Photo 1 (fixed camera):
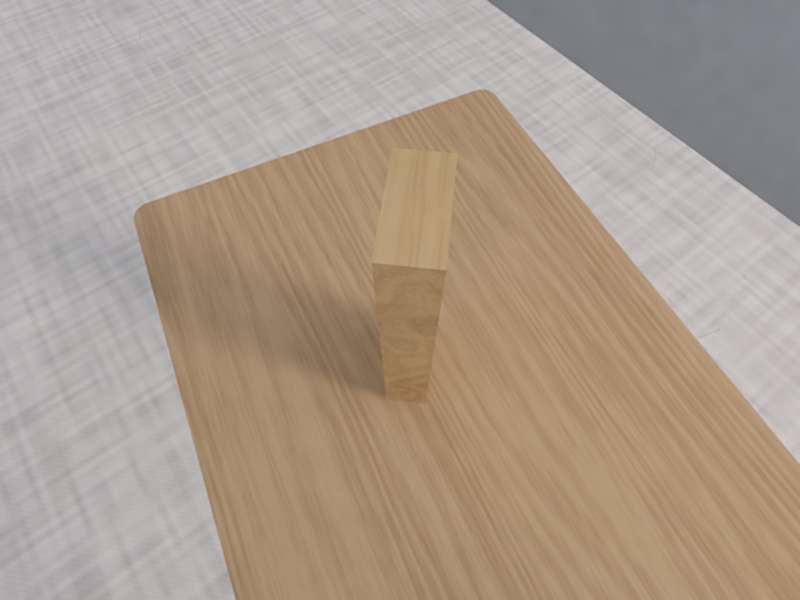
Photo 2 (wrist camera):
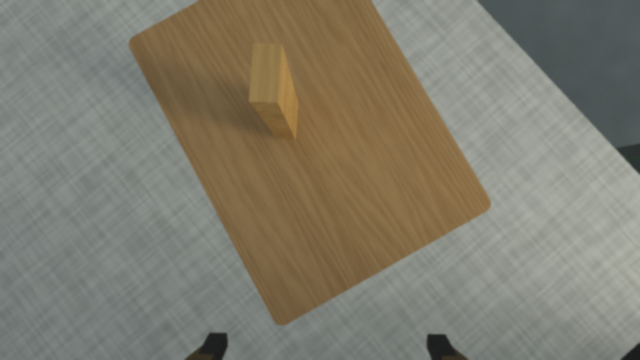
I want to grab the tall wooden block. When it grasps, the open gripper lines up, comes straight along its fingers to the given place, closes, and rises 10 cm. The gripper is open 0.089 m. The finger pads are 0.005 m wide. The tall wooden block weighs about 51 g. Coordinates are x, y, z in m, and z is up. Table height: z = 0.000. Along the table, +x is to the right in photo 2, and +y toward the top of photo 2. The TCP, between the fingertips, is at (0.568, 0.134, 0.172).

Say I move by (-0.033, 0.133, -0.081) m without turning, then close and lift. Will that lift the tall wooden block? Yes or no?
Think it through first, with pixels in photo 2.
Open fingertips: (219, 104) and (342, 103)
Their height above the table: 0.091 m
Way in: clear.
The fingers overlap it by 0.032 m from their tips.
Width at the pads: 0.019 m
Once gripped, the pads press on it head-on.
Weight: about 51 g
Center of mass: (279, 101)
The pads can hold that.
Answer: Yes

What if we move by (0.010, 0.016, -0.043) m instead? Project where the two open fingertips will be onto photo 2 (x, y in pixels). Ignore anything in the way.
(267, 281) and (421, 282)

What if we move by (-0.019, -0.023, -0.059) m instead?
(225, 339) and (367, 340)
